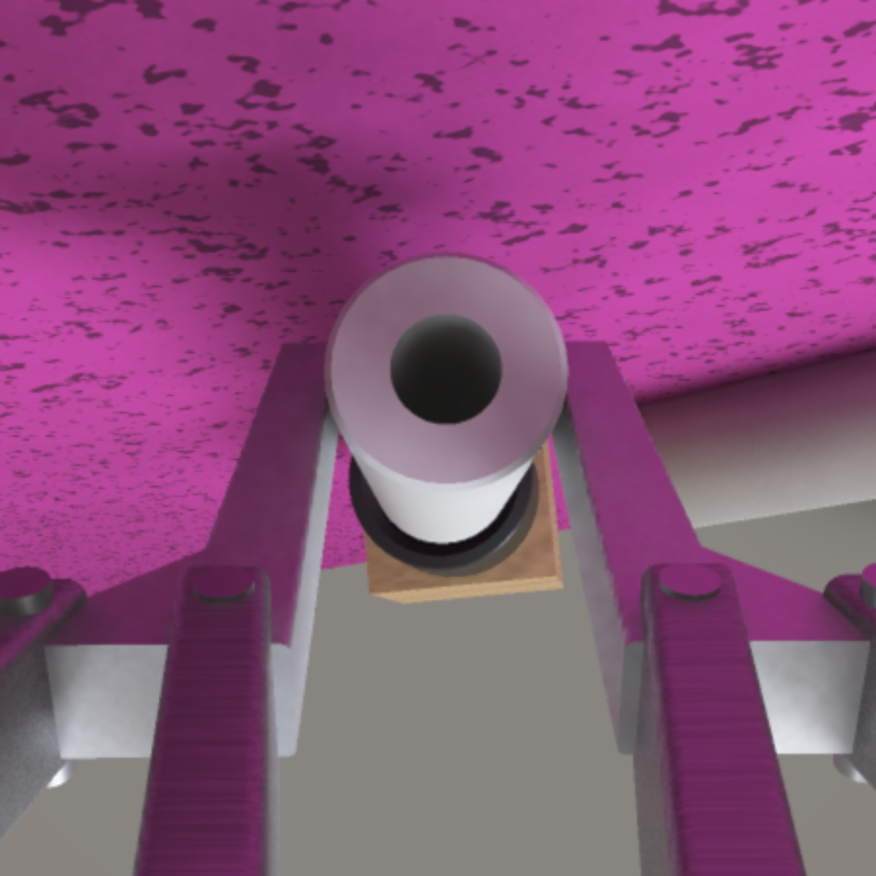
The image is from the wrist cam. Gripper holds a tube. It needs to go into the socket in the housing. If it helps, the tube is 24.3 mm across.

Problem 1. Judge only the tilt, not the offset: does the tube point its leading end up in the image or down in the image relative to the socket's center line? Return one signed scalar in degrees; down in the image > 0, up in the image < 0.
-2

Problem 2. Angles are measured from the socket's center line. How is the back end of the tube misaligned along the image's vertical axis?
Tilted down

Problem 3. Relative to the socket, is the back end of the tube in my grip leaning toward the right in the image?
Yes

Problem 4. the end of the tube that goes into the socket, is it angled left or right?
left
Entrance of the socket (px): (439,476)
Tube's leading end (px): (442,473)
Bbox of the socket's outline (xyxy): [371, 408, 508, 545]
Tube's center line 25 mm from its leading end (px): (442,457)
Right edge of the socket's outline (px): (508,475)
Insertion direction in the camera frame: [0.13, 0.16, 0.98]
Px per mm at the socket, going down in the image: 5.4
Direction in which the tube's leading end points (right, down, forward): [0.01, 0.13, 0.99]

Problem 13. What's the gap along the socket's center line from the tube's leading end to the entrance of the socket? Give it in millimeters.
Hard to tell when looking along the axis: probably 3 to 29 mm. A side view would settle it.
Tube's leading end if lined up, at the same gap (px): (433,469)
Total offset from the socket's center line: 1.7 mm
